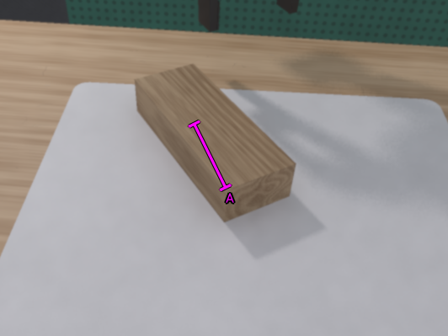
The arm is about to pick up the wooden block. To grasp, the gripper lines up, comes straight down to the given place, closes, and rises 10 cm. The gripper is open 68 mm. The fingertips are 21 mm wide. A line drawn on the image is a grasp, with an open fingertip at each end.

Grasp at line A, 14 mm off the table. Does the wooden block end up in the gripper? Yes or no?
No
